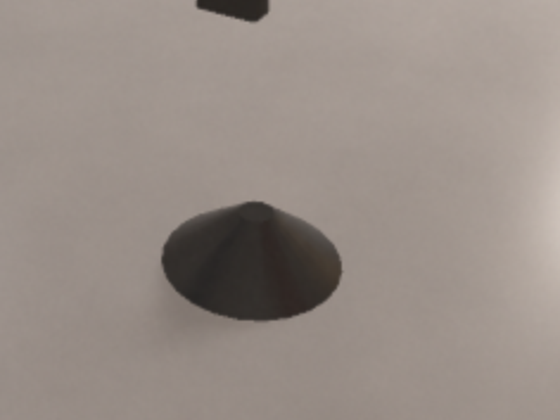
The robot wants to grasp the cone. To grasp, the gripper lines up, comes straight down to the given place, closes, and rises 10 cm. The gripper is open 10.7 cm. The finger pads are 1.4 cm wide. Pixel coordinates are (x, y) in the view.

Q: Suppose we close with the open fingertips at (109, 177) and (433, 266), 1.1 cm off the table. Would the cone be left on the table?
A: Yes
